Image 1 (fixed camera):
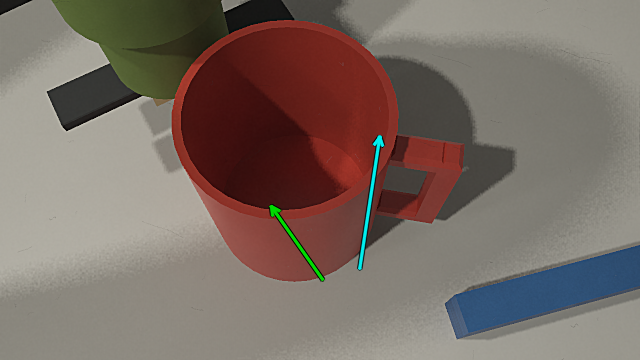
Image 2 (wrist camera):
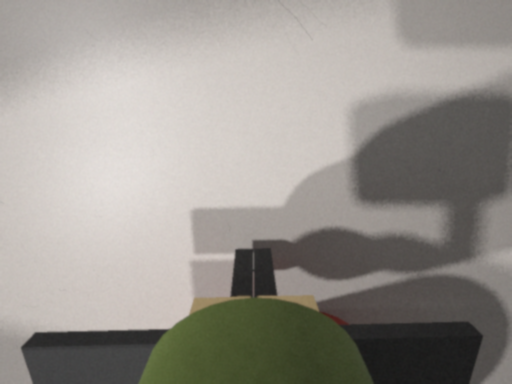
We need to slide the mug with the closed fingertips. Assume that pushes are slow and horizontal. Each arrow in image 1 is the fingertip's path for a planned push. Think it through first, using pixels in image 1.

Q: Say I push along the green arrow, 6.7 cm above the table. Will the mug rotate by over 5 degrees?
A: Center of mass: [304, 174]
Path: [322, 279] to [271, 206]
Looking along the push, its line passes 2.5 cm left of the center of mass.
Pushing on the left turns it clockwise.
Answer: Yes.
